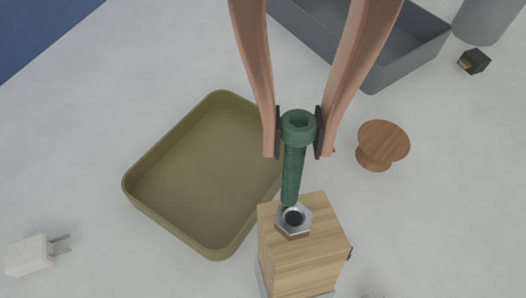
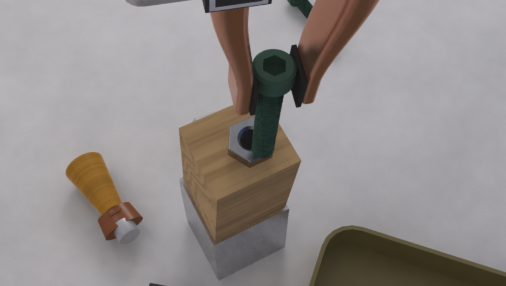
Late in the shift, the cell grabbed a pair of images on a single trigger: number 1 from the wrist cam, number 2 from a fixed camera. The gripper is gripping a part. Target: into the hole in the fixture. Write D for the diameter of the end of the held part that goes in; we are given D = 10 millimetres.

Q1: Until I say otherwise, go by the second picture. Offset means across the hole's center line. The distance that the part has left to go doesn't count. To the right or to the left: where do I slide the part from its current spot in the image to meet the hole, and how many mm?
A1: To the left, 5.6 mm
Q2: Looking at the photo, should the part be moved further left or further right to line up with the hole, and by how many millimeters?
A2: Further left, 5.6 mm
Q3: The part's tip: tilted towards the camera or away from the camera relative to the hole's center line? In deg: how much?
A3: 2° towards
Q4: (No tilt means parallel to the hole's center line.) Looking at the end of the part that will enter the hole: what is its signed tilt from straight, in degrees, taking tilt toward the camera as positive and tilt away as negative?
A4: 2°
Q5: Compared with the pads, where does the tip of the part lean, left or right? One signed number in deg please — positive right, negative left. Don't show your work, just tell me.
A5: 0
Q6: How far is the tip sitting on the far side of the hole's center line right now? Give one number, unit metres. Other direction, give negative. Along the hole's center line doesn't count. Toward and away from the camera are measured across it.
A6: -0.0065
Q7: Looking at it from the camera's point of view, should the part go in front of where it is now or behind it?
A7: behind
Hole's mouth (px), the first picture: (294, 216)
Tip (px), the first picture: (288, 199)
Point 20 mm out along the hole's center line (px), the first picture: (296, 196)
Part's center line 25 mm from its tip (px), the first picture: (292, 172)
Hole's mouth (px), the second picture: (251, 138)
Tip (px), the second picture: (262, 148)
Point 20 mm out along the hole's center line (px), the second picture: (254, 117)
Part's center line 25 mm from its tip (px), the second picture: (266, 119)
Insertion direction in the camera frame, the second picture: [-0.07, 0.43, 0.90]
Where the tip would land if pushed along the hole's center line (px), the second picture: (261, 153)
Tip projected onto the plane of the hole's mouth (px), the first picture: (288, 204)
